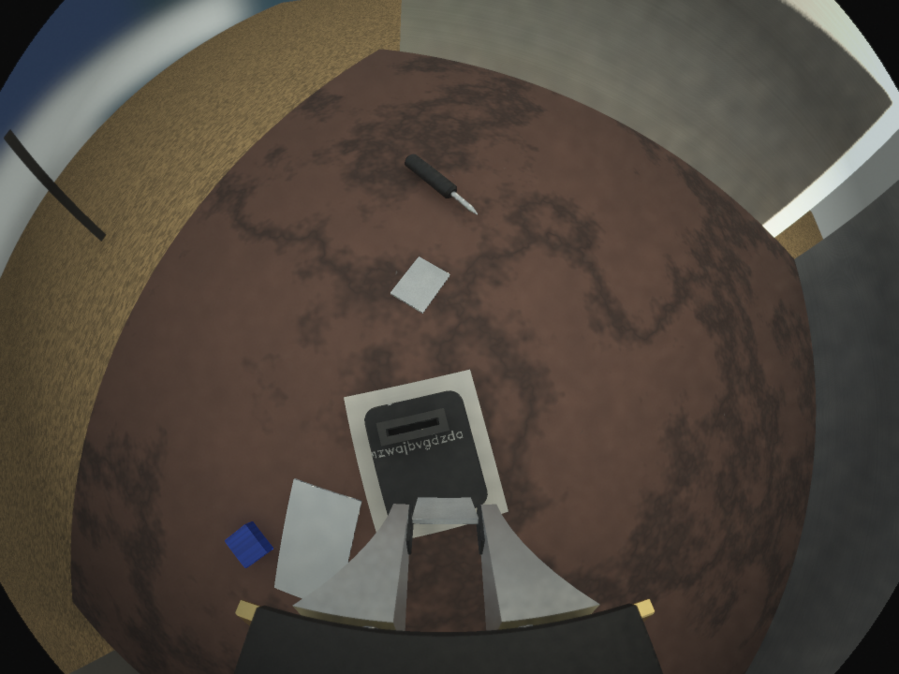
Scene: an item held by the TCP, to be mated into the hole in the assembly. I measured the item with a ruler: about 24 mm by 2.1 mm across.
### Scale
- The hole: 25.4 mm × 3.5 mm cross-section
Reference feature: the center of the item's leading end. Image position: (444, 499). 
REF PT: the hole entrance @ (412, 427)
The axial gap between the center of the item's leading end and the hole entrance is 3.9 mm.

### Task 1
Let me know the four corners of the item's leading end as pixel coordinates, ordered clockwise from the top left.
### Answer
(417, 497), (470, 497), (470, 501), (417, 501)

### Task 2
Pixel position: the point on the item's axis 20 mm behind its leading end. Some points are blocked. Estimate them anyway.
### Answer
(444, 512)

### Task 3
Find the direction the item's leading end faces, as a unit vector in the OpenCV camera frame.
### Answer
[-0.03, 0.24, 0.97]

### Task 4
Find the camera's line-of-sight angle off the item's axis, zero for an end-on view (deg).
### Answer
15

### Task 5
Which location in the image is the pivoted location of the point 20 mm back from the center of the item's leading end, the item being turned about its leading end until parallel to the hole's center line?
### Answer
(449, 508)

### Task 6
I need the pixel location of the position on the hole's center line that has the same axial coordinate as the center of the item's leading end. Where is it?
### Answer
(412, 426)

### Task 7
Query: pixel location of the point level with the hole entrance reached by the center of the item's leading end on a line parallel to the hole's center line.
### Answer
(443, 498)

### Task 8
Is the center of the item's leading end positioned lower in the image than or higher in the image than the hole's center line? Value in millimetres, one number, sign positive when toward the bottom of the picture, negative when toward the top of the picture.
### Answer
+34.1

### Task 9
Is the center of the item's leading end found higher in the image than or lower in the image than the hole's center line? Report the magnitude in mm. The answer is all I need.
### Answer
34.1 mm lower

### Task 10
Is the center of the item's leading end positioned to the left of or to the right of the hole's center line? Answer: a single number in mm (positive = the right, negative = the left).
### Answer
+14.6

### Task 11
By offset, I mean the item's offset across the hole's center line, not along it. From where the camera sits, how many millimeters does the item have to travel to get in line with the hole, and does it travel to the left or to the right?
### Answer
14.6 mm, to the left

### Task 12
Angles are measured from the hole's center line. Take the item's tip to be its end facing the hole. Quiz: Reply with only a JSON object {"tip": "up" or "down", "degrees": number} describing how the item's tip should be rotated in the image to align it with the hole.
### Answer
{"tip": "down", "degrees": 4}

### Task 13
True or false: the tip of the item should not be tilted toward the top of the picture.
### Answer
True

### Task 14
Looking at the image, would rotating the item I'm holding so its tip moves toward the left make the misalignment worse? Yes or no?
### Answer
No

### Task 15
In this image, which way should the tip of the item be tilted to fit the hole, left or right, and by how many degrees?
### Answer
Left, 5 degrees

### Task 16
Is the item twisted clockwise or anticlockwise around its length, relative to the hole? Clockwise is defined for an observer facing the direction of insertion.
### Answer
clockwise
